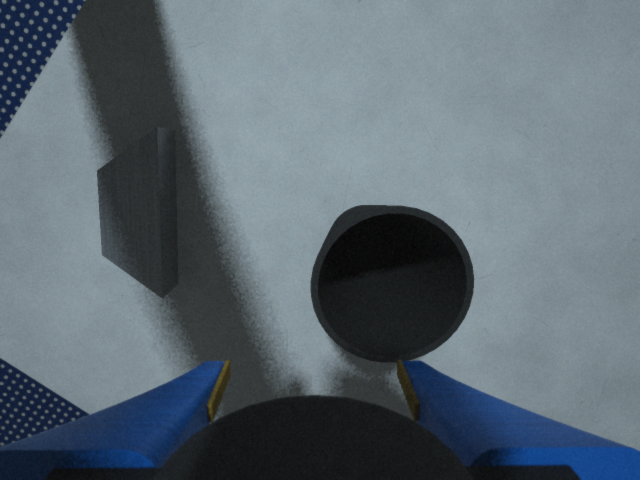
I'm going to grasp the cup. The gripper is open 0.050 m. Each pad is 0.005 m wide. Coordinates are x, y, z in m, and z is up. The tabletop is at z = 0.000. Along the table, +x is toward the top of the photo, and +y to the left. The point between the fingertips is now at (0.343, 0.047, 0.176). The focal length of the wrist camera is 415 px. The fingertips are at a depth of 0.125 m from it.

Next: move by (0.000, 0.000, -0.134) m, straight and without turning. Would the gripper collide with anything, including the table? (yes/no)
yes
